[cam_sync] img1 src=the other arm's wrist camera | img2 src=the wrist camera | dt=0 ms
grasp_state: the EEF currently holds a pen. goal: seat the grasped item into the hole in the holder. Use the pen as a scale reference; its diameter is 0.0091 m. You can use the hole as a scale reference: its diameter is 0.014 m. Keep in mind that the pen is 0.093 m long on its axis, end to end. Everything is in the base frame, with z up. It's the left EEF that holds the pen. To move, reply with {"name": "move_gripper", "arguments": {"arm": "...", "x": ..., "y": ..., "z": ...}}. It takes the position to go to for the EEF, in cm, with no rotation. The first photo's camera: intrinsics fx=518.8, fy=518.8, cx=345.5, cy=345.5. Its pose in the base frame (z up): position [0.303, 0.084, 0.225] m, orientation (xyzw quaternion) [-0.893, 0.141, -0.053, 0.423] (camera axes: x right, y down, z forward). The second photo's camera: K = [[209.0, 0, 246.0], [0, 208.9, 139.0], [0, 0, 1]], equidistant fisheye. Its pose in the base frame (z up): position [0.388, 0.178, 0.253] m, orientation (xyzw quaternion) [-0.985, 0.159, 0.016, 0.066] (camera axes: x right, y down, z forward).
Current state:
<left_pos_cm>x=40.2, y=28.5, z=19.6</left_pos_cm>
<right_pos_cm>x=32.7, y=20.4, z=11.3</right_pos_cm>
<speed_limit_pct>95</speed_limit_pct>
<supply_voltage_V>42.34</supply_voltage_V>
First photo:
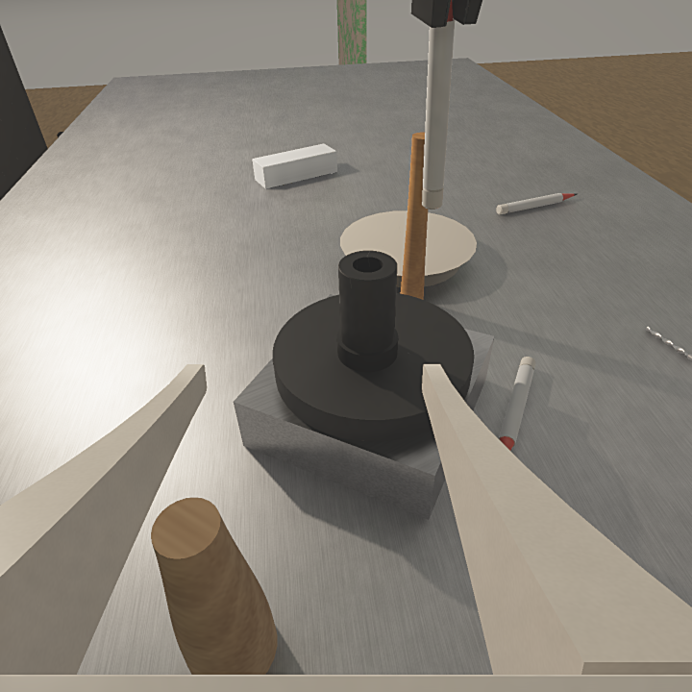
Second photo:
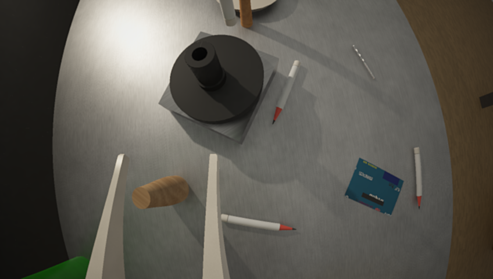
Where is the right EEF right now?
x=32.7, y=20.4, z=11.3
